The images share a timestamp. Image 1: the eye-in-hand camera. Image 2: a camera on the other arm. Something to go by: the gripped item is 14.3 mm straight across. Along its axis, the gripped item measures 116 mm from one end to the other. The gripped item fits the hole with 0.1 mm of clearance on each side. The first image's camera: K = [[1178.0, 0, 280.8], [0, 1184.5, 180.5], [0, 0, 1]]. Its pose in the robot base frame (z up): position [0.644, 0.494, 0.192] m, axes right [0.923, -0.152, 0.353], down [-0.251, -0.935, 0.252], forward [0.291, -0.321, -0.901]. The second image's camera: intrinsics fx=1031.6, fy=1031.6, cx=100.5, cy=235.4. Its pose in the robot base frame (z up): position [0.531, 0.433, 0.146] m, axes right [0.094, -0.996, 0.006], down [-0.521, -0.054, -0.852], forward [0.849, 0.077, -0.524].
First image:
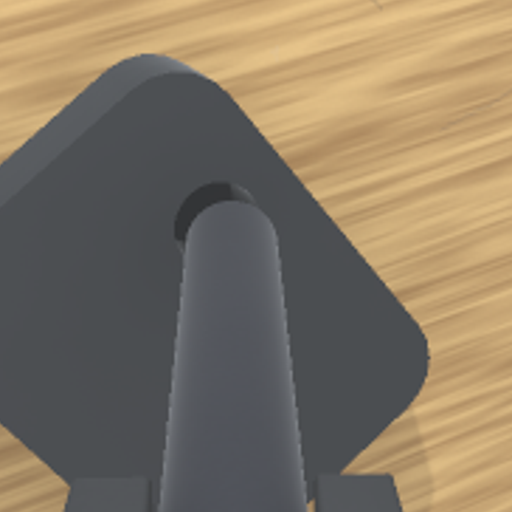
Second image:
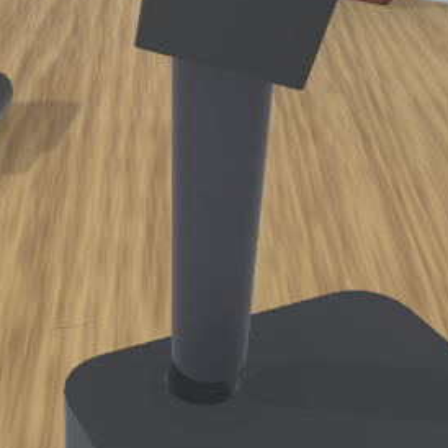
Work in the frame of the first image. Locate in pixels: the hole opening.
[217, 225]
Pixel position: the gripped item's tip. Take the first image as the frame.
[231, 244]
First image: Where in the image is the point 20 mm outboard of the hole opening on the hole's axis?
[258, 264]
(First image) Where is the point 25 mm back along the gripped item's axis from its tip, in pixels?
[232, 307]
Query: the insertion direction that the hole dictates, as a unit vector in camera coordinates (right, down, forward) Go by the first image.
[-0.35, -0.25, 0.90]
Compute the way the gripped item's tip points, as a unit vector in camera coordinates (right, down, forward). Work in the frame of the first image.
[-0.04, -0.29, 0.96]
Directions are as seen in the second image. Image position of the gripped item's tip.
[208, 351]
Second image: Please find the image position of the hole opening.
[201, 380]
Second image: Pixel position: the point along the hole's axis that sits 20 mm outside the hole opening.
[208, 295]
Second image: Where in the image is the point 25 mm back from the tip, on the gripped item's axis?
[212, 268]
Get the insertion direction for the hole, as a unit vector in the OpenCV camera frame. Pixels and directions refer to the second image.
[-0.01, 0.85, 0.52]
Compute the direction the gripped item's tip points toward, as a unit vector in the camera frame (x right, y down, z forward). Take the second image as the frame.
[0.05, 0.65, 0.76]
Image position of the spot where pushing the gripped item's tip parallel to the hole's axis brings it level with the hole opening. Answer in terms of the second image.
[206, 381]
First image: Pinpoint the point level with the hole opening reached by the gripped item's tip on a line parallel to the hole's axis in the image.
[217, 230]
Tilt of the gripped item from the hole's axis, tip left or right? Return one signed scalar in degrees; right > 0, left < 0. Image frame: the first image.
18
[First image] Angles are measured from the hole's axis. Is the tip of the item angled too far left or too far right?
Too far right
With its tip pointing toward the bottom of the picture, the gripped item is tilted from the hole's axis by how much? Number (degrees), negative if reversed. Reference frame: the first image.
-1
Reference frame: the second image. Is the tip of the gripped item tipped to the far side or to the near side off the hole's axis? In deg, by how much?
18° to the far side
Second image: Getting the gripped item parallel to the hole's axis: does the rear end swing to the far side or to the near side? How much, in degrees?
18° to the far side
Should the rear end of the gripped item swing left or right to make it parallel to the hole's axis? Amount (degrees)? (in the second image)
1° right
